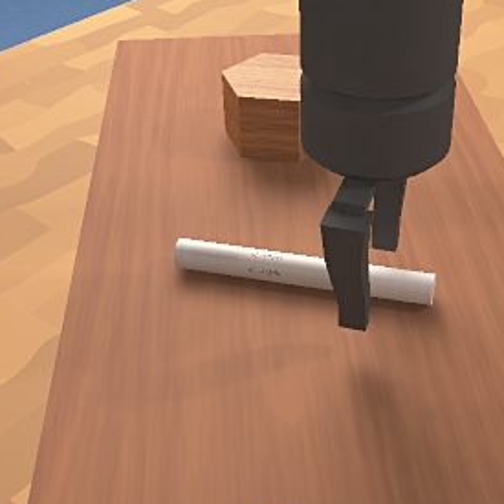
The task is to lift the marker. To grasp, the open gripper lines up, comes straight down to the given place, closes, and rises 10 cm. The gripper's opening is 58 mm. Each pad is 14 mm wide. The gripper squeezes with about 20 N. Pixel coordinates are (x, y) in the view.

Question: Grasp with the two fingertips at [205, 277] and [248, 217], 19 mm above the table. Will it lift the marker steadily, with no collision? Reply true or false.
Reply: false
